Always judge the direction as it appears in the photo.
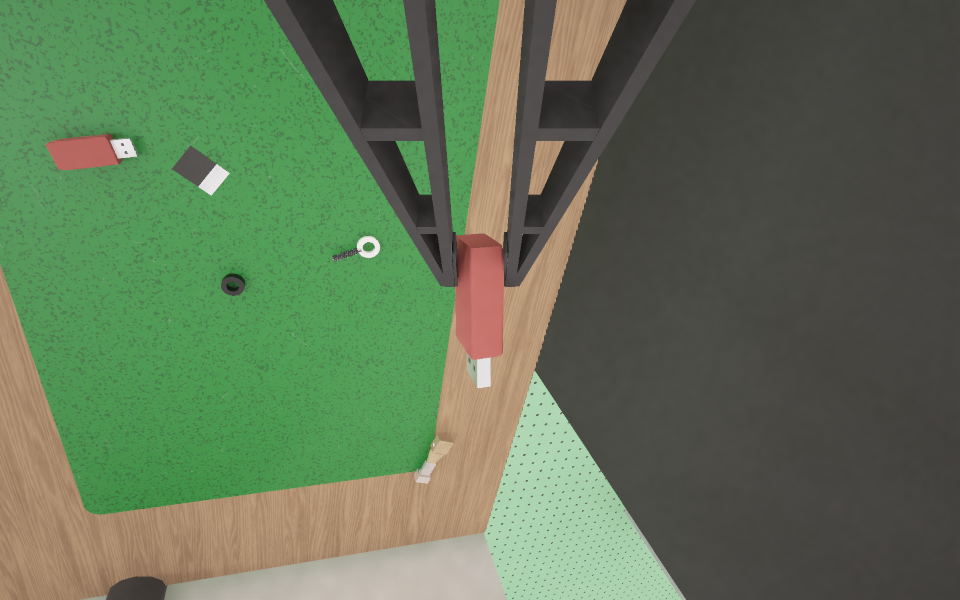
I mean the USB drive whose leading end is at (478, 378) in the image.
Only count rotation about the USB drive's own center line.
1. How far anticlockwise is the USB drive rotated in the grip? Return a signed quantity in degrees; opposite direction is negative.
18
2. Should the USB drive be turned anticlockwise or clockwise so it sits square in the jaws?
Clockwise
